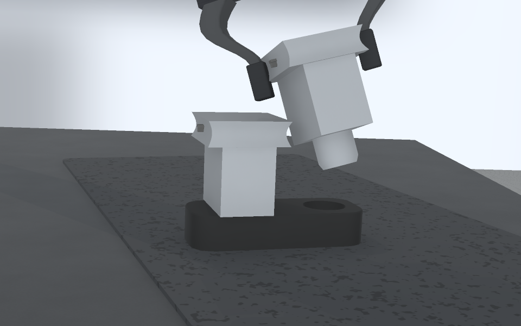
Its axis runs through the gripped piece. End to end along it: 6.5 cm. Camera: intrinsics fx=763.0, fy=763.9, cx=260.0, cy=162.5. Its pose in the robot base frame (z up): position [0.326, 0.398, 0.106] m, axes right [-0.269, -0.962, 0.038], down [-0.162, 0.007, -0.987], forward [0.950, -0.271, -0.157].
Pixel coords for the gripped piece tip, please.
[340, 165]
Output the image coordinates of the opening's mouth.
[324, 205]
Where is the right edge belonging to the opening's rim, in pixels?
[345, 206]
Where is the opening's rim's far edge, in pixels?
[324, 200]
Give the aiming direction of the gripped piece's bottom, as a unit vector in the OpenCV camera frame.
[0.25, 0.97, -0.02]
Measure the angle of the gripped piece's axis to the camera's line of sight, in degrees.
89°
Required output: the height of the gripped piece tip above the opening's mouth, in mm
26.2 mm
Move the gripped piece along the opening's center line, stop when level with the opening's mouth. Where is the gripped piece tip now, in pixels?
[337, 215]
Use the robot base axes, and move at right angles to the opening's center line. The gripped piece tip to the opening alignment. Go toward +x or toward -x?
+x
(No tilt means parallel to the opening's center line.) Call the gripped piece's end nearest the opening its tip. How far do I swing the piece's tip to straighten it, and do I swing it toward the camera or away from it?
9°, away from the camera
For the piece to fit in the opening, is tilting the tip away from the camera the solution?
Yes
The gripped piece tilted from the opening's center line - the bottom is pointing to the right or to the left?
Right
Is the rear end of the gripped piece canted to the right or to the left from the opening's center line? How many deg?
Left, 18°
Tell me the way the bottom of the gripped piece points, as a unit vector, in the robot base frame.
[-0.24, -0.23, -0.94]
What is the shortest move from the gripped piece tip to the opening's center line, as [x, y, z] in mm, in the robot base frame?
[24.7, -1.8, 0.0]
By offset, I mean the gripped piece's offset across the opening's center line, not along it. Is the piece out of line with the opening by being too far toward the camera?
Yes
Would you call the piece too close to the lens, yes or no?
Yes
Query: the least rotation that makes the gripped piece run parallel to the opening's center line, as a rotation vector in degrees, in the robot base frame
[14, -14, 0]
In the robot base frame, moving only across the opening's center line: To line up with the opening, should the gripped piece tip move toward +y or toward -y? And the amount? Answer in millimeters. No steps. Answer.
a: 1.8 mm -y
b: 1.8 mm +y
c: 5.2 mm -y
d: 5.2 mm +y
a
